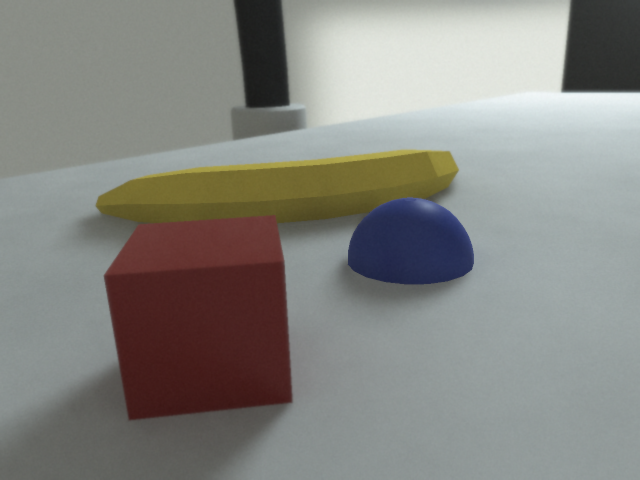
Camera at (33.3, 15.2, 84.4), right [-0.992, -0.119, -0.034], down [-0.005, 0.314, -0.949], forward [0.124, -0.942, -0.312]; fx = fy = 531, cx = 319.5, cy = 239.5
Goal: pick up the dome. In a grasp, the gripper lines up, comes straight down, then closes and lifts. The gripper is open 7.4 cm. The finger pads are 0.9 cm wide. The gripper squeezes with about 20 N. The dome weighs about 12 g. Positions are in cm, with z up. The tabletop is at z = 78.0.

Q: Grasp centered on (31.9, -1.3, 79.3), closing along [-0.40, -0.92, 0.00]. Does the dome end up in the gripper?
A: No
